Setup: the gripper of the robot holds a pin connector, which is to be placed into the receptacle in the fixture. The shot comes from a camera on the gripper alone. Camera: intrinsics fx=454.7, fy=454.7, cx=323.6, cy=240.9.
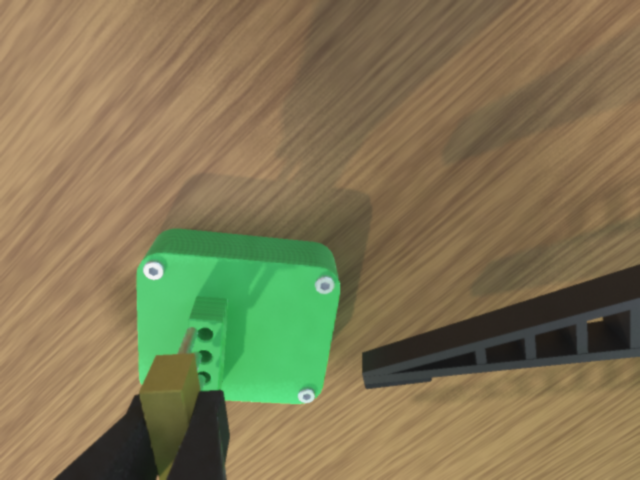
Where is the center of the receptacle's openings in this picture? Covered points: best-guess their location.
[203, 367]
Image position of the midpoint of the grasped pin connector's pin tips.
[198, 367]
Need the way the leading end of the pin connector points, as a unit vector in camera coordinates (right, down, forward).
[-0.05, -0.39, 0.92]
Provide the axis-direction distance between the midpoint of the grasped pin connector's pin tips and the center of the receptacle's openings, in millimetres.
7.0 mm
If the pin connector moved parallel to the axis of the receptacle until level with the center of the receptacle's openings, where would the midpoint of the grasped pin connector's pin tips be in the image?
[202, 352]
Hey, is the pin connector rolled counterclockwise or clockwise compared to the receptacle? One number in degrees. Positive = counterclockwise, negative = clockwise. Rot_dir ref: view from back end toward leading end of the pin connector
10
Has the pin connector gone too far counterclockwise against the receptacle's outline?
Yes
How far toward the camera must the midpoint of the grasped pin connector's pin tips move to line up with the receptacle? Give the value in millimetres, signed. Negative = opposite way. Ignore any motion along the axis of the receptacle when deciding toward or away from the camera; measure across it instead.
-5.7
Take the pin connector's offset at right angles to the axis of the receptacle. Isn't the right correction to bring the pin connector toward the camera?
No
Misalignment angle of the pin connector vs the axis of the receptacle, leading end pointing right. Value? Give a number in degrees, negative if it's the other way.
2
